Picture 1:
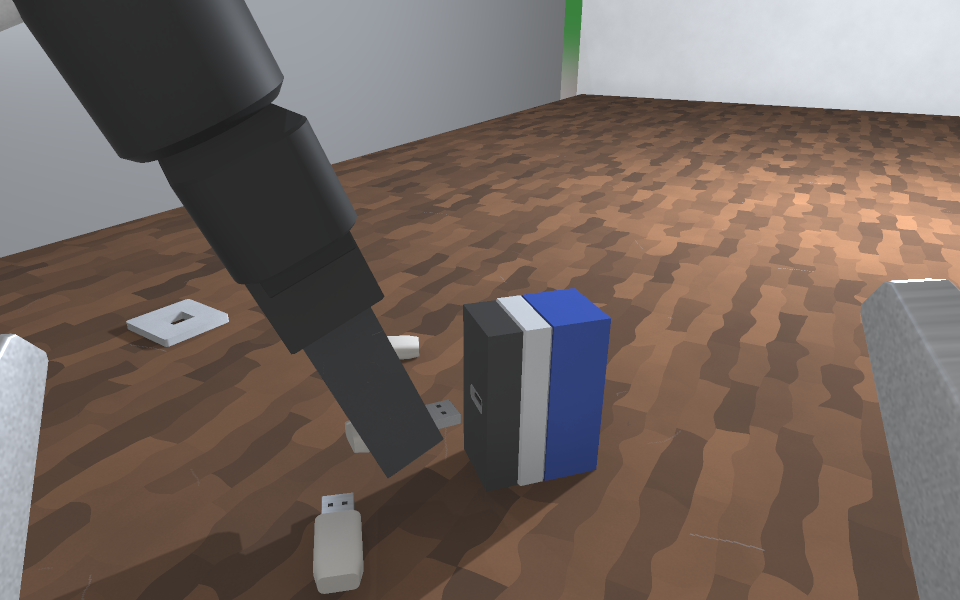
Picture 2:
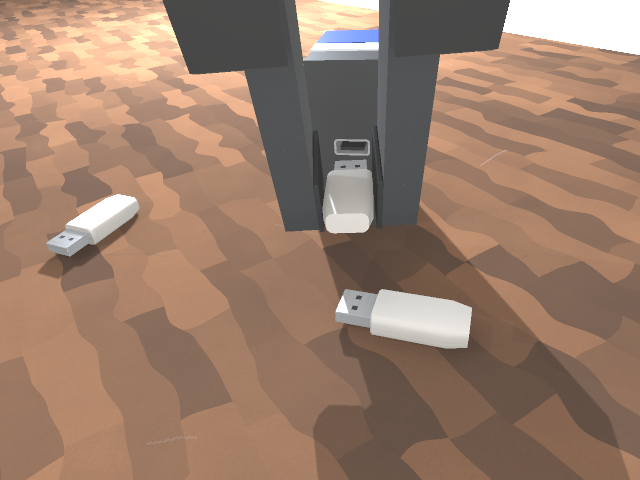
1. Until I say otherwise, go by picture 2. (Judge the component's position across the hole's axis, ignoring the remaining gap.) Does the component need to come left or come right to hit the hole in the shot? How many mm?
Left, 1.9 mm
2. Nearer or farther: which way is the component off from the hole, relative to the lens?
Farther
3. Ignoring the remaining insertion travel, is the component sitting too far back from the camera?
Yes.
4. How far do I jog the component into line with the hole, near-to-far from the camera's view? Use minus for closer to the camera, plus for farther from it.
-3.0 mm
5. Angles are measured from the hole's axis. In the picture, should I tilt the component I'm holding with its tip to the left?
No
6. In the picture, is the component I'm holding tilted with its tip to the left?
Yes
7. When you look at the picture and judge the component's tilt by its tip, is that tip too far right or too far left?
The tip is too far left.
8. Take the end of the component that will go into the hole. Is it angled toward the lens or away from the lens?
Away from the lens
